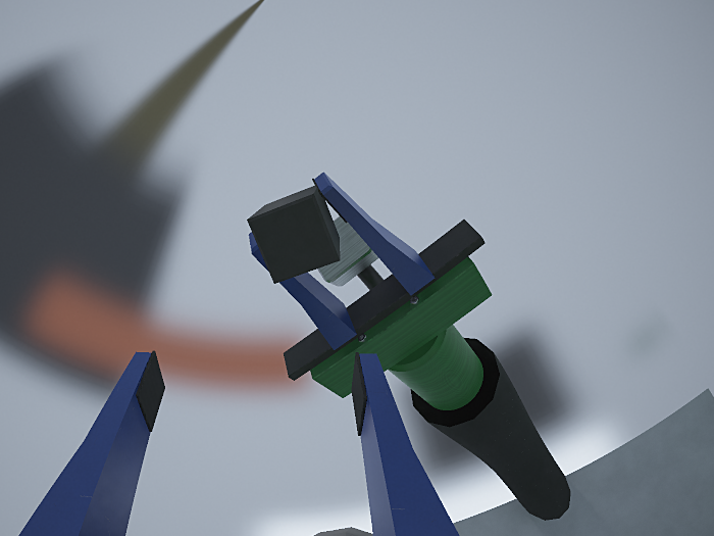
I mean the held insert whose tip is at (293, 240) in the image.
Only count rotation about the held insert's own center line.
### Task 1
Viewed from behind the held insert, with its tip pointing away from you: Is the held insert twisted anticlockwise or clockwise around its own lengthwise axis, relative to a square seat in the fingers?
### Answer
anticlockwise
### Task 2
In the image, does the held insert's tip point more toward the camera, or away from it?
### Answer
toward
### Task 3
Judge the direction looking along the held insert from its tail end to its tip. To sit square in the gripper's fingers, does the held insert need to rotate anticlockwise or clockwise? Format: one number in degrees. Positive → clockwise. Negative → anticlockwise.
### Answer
18.4
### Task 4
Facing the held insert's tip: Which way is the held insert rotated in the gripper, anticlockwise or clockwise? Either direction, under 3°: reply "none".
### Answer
clockwise
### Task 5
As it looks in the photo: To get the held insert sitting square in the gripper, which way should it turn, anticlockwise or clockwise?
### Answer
anticlockwise
